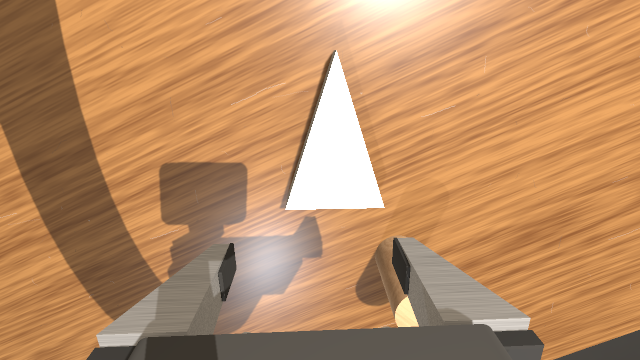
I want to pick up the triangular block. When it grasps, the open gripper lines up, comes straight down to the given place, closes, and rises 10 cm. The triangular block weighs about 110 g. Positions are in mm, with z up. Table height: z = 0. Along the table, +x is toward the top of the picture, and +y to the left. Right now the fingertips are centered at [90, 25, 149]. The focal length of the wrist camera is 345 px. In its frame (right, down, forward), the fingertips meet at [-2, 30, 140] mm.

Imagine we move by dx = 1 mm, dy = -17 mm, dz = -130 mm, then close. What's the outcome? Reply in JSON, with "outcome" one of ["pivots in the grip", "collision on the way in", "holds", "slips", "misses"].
{"outcome": "holds"}

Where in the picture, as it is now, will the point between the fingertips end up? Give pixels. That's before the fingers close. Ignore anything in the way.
[333, 158]
